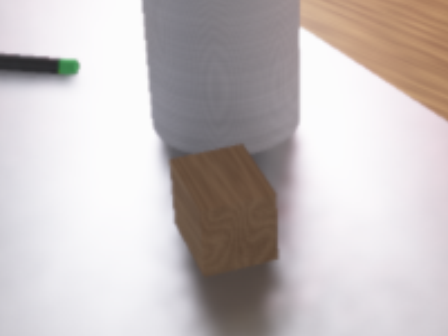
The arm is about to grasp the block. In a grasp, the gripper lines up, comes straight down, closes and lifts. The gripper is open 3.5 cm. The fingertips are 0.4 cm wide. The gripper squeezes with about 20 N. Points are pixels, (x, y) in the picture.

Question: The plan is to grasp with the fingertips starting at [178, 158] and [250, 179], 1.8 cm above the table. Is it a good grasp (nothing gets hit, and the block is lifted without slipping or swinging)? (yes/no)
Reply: no
